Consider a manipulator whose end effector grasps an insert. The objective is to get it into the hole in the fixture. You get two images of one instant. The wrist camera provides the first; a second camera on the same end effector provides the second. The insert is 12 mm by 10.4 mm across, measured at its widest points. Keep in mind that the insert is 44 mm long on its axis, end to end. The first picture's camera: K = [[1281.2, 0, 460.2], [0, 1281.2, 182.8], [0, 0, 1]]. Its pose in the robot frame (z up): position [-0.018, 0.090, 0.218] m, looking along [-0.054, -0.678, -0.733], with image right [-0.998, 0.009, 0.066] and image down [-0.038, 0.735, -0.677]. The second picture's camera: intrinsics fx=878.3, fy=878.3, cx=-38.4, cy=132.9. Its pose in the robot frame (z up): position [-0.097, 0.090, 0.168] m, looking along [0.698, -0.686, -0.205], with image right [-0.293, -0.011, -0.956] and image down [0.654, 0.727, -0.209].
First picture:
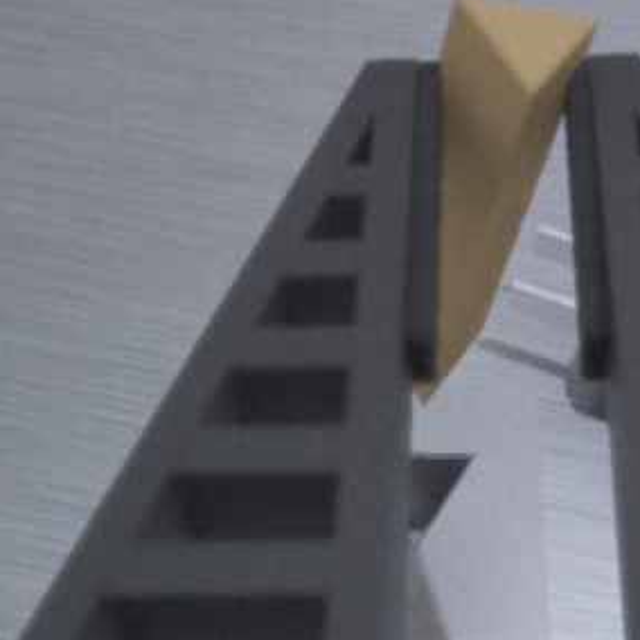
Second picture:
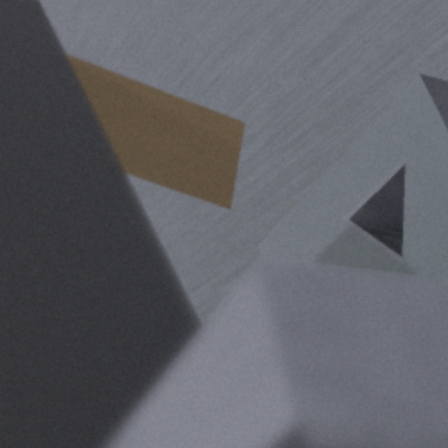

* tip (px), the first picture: (424, 352)
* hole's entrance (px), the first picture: (415, 484)
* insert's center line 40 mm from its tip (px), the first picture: (519, 66)
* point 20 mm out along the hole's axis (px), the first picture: (423, 387)
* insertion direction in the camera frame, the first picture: [-0.07, 0.68, 0.73]
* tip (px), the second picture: (222, 169)
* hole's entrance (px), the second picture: (381, 212)
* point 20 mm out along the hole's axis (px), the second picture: (253, 184)
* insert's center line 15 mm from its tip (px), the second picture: (128, 134)
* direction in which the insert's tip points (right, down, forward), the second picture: [0.90, 0.31, 0.30]
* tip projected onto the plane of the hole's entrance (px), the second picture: (378, 204)
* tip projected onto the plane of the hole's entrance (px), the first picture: (415, 472)

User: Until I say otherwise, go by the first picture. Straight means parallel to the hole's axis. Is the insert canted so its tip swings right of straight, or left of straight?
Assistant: Left

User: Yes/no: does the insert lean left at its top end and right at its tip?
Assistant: no

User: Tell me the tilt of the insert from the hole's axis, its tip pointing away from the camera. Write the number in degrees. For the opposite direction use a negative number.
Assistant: -1

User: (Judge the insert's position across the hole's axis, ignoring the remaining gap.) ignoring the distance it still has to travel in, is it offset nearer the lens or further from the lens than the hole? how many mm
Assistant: further from the lens, 1.5 mm

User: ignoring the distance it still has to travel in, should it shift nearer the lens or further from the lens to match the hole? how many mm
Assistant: nearer the lens, 1.5 mm
